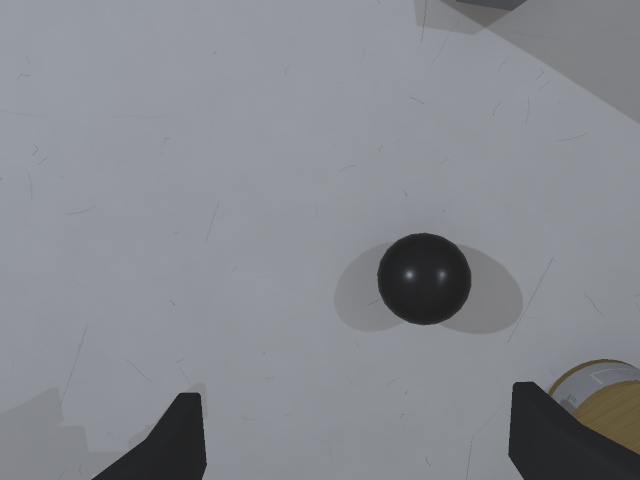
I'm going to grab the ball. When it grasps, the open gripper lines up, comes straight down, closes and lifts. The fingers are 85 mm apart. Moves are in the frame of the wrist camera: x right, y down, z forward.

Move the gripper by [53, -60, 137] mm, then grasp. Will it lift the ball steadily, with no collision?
No
